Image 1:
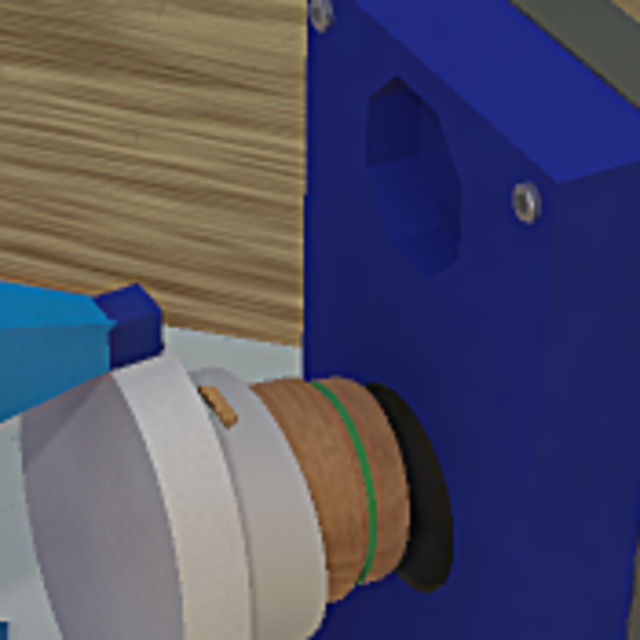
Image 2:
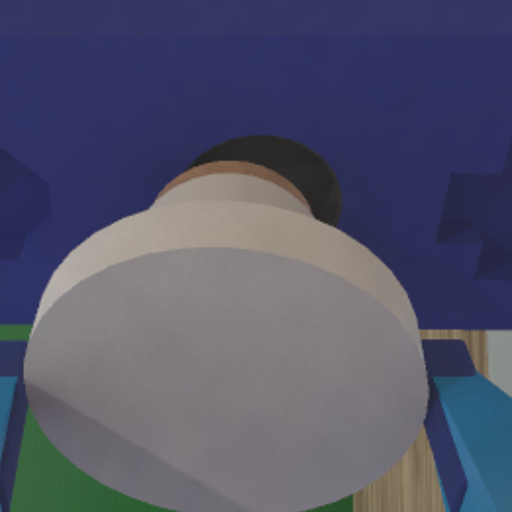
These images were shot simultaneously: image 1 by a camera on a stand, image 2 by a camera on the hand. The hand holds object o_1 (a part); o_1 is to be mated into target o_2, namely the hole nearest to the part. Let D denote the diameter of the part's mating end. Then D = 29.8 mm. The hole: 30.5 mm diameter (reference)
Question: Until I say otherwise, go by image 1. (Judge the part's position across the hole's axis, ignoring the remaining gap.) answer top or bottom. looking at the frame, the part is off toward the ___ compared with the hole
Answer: top

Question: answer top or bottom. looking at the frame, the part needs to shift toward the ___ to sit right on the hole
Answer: bottom

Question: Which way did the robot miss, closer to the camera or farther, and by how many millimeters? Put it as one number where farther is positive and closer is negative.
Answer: -4.0 mm

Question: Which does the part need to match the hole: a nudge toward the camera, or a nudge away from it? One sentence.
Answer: It needs a nudge away from the camera.

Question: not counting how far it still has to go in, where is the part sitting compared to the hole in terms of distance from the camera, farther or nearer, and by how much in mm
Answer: nearer, 4.0 mm

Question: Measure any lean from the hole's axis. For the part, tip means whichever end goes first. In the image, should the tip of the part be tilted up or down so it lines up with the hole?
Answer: up

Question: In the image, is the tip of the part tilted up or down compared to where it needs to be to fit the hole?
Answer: down

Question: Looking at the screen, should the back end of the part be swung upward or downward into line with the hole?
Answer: downward
